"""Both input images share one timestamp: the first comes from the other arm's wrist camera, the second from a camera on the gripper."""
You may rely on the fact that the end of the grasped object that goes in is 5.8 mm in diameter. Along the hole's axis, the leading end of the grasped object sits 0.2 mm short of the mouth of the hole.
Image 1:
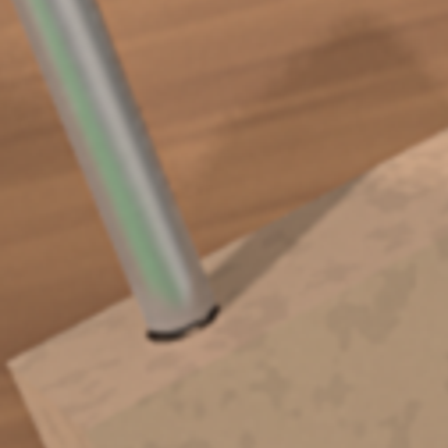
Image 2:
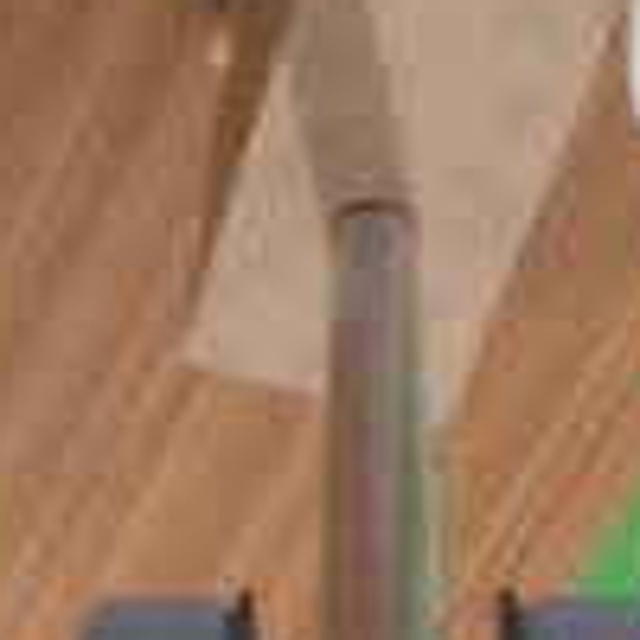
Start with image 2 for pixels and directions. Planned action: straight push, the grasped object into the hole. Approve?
Yes. It's lined up and straight, so guide it straight in.

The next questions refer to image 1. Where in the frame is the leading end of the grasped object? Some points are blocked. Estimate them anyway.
(184, 320)

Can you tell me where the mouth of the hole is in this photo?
(183, 322)

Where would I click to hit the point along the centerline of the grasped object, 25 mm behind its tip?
(66, 28)

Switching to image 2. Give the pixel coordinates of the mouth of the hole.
(374, 241)

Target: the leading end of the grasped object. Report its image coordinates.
(375, 241)

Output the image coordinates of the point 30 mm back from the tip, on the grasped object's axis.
(375, 531)

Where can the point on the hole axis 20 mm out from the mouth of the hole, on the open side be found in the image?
(373, 420)

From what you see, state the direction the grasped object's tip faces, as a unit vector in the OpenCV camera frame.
[0.00, -0.62, 0.78]

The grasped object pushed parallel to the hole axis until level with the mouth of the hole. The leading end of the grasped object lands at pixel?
(375, 240)

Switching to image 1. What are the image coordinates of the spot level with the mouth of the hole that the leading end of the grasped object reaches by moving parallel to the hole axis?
(184, 321)
